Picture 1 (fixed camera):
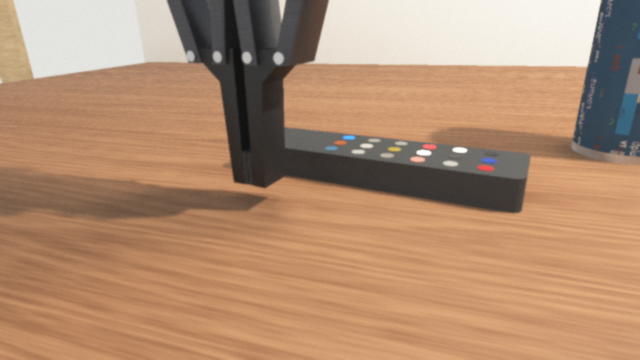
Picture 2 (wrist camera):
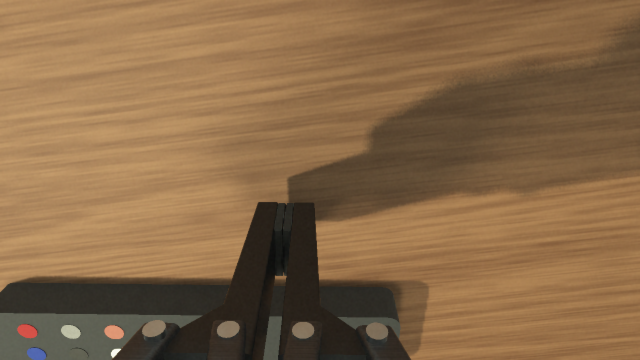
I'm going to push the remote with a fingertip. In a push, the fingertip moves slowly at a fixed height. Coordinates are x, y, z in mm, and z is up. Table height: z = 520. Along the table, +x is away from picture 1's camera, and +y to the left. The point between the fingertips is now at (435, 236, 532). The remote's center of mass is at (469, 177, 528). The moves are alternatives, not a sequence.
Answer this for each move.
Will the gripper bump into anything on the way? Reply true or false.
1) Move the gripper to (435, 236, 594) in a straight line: false
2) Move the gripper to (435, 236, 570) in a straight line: false
